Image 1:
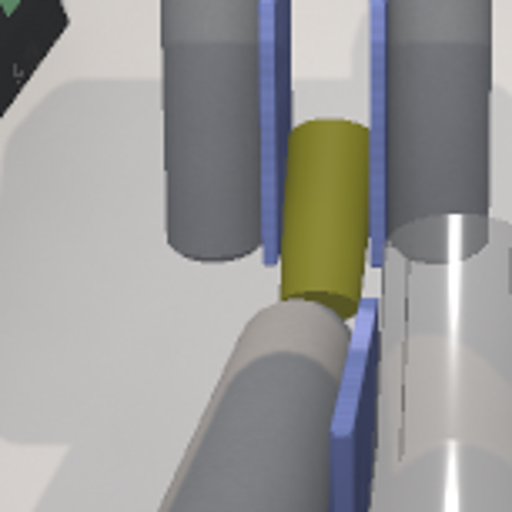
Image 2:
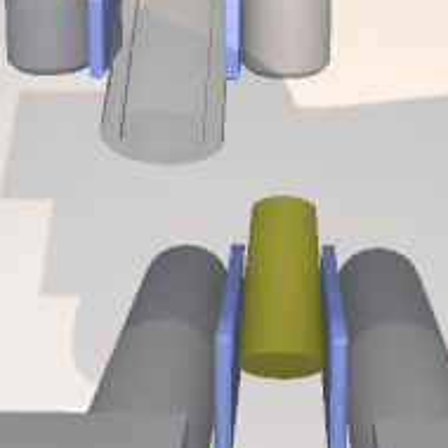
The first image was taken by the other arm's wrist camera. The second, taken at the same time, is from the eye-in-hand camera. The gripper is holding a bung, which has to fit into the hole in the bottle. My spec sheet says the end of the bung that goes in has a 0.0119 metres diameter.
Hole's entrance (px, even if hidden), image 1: (460, 252)
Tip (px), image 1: (319, 307)
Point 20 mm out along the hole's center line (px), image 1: (461, 108)
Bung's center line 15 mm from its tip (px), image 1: (328, 201)
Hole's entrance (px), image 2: (161, 138)
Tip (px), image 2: (284, 210)
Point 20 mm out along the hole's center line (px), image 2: (148, 274)
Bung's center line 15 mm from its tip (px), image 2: (282, 302)
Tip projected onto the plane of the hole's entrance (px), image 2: (284, 195)
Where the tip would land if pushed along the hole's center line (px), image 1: (318, 326)

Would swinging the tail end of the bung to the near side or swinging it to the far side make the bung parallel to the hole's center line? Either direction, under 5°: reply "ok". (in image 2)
ok

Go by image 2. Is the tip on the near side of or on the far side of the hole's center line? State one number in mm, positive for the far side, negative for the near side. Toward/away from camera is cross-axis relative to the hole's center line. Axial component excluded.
18.8

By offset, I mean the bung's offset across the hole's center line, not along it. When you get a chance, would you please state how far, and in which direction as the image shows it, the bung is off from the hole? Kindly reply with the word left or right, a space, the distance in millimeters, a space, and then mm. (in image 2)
right 19.3 mm

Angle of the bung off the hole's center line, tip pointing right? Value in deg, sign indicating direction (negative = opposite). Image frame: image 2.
0
